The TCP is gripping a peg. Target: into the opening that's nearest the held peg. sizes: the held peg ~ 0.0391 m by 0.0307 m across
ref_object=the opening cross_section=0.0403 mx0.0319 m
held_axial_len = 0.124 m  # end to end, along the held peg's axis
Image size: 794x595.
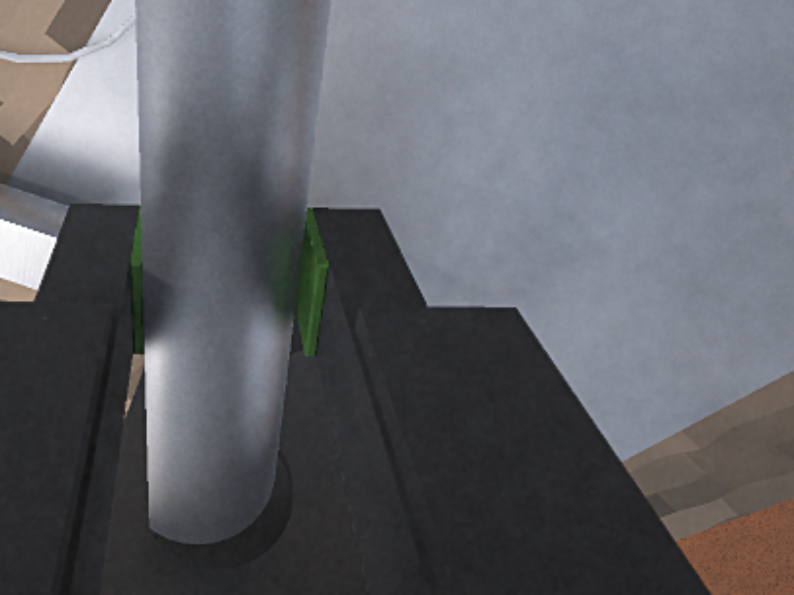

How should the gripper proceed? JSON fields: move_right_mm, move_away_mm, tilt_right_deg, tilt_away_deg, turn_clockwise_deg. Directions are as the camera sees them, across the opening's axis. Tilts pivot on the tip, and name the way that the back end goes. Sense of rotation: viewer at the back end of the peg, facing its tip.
{"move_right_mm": 4.7, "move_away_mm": -0.7, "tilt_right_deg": 0, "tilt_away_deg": 0, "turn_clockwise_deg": 12}

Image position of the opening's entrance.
(215, 482)

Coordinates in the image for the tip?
(198, 461)

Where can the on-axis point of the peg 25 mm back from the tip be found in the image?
(200, 392)

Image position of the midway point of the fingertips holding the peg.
(224, 249)

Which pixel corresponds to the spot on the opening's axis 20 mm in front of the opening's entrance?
(218, 429)

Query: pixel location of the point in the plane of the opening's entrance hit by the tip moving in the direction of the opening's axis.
(197, 478)
